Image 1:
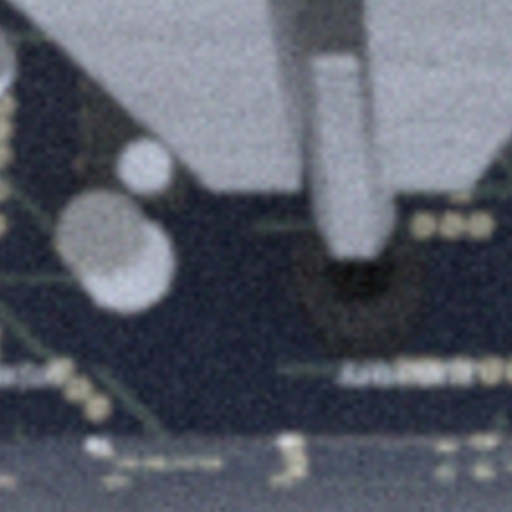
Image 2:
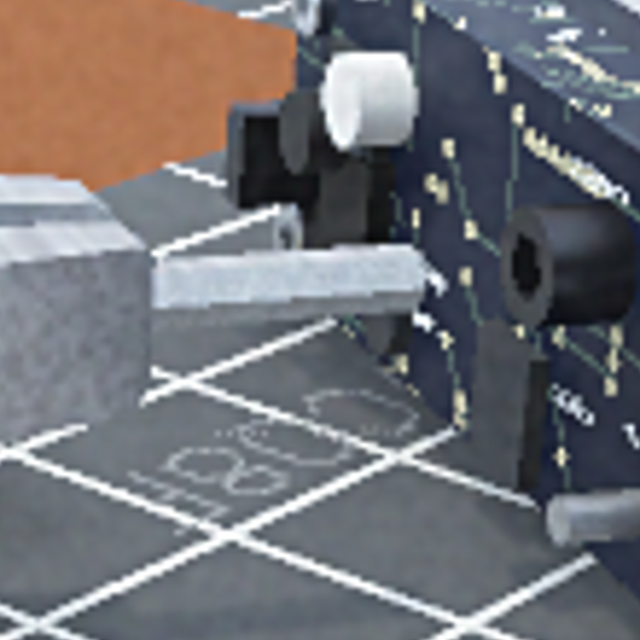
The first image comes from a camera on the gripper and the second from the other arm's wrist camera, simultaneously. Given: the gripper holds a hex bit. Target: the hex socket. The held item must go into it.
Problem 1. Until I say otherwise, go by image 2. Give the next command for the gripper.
It's lined up and straight, so push it straight in.
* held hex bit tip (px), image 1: (355, 225)
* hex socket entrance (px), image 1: (360, 271)
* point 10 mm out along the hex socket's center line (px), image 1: (354, 218)
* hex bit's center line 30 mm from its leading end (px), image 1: (336, 30)
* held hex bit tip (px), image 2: (415, 276)
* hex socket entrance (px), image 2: (525, 268)
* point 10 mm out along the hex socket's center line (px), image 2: (394, 277)
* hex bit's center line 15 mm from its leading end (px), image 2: (212, 290)
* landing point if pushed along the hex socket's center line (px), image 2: (525, 269)
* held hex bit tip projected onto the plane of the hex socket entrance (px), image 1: (360, 270)
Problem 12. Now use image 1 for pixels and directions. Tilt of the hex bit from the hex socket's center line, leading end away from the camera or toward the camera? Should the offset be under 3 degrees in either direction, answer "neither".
neither
